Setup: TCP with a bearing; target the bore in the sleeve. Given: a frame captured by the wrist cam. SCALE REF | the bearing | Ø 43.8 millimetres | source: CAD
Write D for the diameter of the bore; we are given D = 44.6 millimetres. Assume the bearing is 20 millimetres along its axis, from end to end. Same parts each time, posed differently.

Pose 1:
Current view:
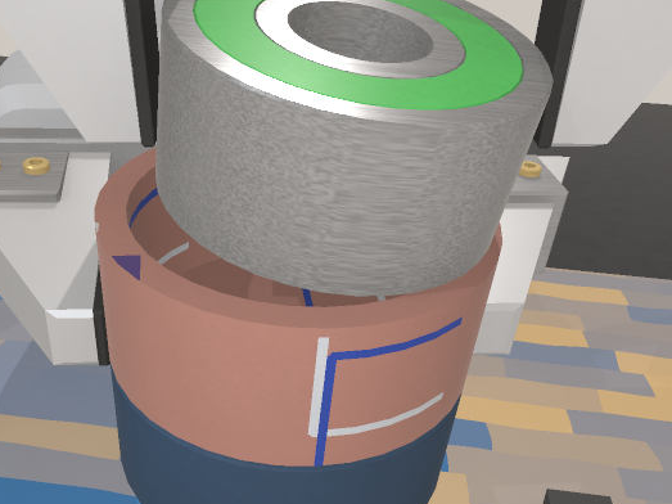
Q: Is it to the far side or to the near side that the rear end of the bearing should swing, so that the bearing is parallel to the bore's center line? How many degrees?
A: 4° to the far side

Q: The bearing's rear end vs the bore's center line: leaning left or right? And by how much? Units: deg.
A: 5° right

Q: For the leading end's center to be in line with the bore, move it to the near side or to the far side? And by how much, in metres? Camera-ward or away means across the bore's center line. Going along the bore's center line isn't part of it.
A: 0.0009 m to the near side
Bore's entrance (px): (299, 208)

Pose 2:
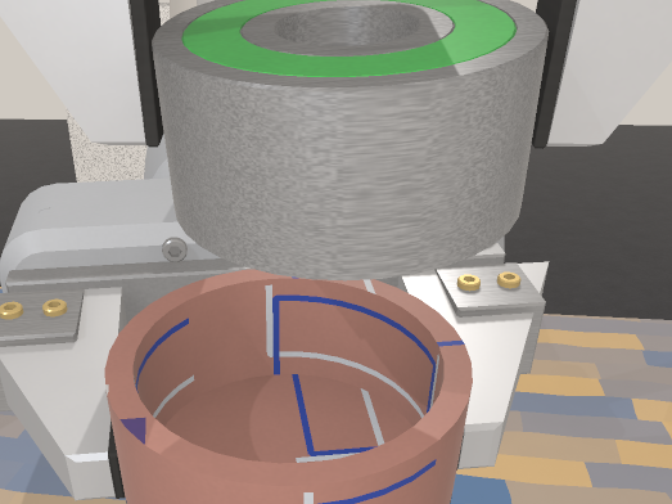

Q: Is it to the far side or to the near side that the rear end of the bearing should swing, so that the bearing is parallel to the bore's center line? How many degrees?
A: 1° to the far side

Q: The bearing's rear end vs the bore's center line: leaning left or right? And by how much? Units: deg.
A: 2° left

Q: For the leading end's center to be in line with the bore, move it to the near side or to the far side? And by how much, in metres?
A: 0.0028 m to the near side
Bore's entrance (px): (288, 356)

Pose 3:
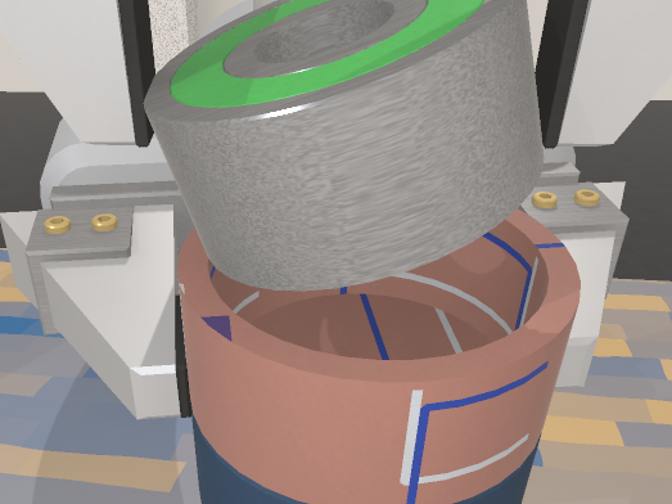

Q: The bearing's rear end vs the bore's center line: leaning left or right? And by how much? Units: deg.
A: 17° left

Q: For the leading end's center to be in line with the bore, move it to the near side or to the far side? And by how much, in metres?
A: 0.0020 m to the near side
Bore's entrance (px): (375, 257)

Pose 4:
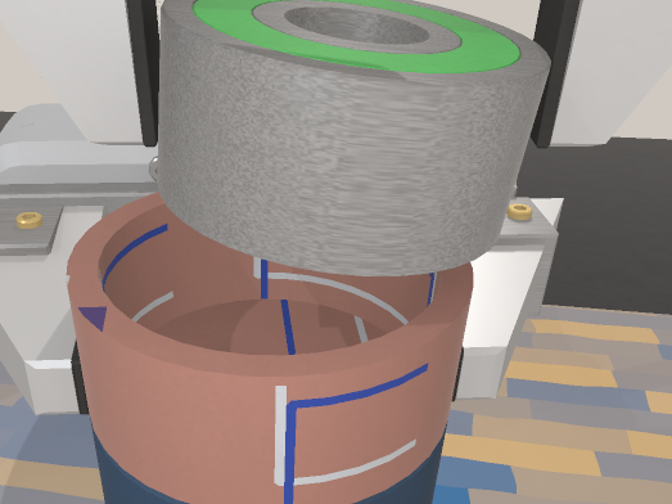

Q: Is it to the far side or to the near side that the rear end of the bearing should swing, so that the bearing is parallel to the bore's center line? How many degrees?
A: 2° to the near side

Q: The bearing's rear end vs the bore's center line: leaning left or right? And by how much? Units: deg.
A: 5° right

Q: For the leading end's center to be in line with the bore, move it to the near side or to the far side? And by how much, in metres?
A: 0.0030 m to the near side
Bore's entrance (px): (271, 256)

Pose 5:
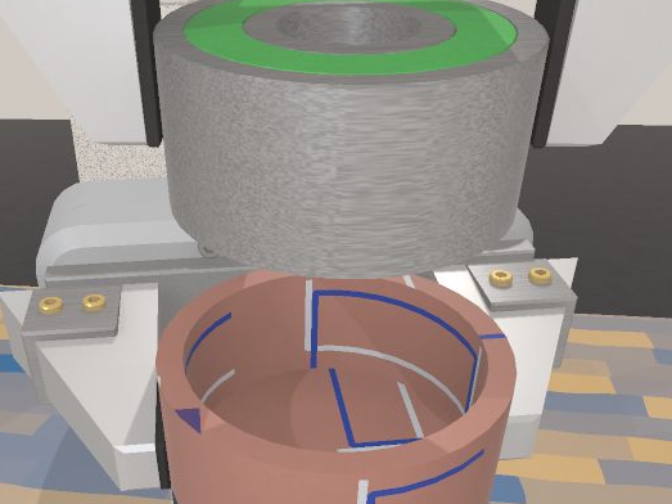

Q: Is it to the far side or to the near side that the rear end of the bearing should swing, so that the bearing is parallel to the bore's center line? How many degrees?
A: 0°

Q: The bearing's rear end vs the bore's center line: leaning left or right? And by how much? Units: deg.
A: 0°

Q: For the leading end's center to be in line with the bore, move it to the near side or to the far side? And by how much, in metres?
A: 0.0000 m
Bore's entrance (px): (334, 349)

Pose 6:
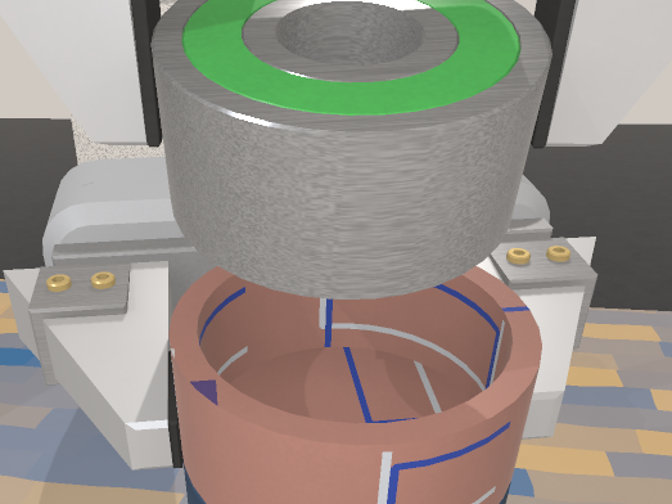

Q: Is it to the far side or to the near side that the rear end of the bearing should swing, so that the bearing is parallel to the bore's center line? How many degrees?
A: 9° to the far side

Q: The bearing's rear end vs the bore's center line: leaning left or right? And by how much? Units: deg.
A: 1° right

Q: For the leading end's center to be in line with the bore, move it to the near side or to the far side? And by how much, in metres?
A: 0.0014 m to the near side
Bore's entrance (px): (353, 321)

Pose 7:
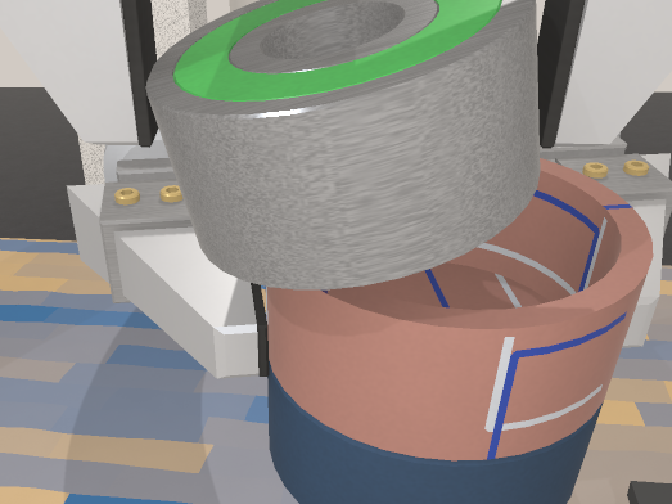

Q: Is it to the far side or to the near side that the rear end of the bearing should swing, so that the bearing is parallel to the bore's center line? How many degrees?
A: 3° to the far side

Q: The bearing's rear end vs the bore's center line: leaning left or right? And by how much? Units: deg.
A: 13° left

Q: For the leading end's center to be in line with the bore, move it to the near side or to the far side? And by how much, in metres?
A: 0.0072 m to the far side
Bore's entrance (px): (452, 218)

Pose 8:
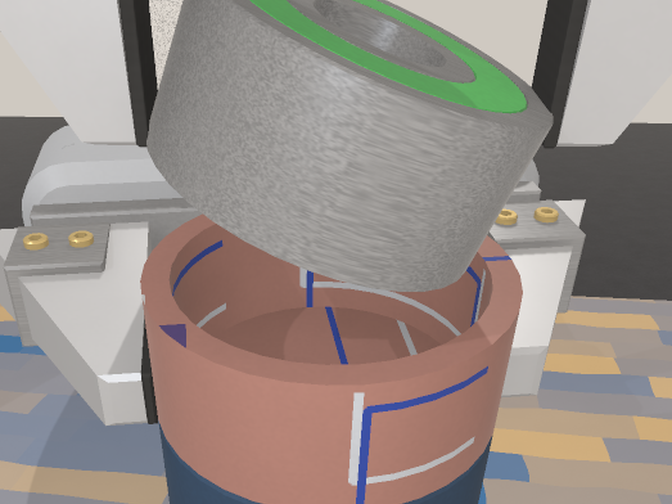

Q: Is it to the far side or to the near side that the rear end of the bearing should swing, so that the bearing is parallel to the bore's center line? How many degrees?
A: 1° to the near side

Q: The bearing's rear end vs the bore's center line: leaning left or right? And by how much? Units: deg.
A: 21° right

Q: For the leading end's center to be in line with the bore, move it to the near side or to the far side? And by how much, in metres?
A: 0.0019 m to the far side
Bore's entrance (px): (329, 270)
